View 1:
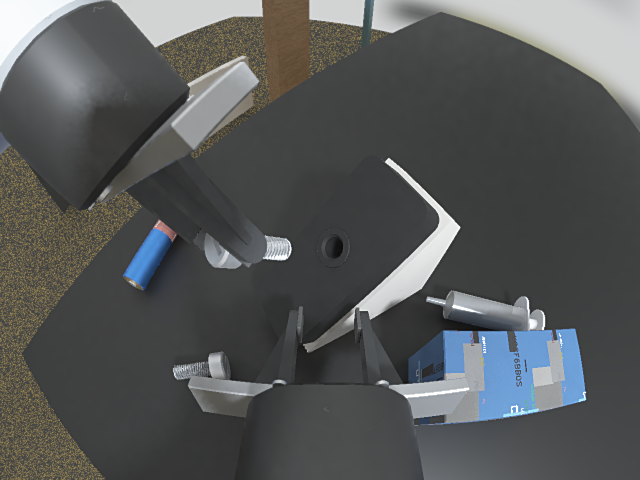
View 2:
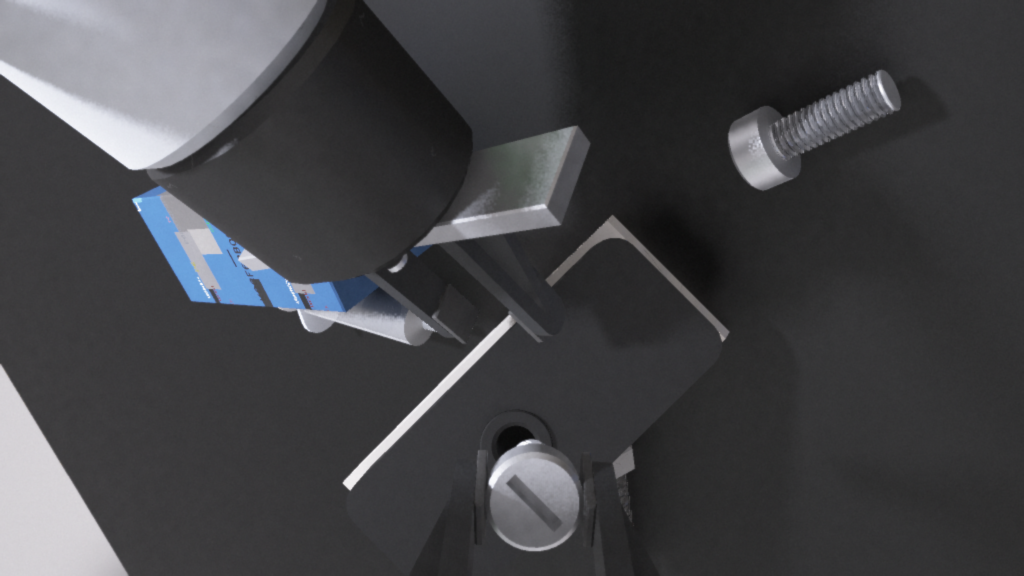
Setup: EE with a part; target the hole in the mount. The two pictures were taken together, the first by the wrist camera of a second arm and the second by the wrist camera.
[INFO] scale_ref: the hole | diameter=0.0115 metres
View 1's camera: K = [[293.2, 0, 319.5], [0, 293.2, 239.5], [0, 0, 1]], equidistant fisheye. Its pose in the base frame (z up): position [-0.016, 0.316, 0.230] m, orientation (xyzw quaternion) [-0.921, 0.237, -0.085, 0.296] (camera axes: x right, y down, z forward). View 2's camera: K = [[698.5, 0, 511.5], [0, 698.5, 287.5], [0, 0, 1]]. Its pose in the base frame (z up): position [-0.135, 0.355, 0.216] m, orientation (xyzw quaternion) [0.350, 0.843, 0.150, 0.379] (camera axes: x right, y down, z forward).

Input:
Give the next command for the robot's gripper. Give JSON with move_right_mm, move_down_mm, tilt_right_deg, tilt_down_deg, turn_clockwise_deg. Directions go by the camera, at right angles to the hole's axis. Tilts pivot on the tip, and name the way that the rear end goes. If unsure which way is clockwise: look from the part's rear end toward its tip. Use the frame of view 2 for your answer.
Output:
{"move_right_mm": -4.4, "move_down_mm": 4.2, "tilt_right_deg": -1, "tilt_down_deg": 1, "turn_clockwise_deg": 0}
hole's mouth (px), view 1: [332, 247]
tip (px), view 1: [284, 249]
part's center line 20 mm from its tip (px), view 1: [247, 245]
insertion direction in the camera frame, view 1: [0.62, 0.12, 0.77]
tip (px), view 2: [531, 459]
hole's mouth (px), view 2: [516, 446]
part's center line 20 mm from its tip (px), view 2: [533, 481]
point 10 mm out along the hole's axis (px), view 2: [515, 455]
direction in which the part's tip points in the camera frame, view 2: [0.01, 0.01, 1.00]
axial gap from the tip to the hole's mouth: 29.6 mm
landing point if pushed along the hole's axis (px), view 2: [531, 432]
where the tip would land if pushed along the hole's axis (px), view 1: [324, 255]
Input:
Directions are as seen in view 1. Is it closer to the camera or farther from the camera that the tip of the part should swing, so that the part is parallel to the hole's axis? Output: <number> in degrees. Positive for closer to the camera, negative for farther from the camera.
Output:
-1
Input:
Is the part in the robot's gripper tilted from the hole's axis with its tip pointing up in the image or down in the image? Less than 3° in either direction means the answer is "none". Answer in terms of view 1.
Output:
none
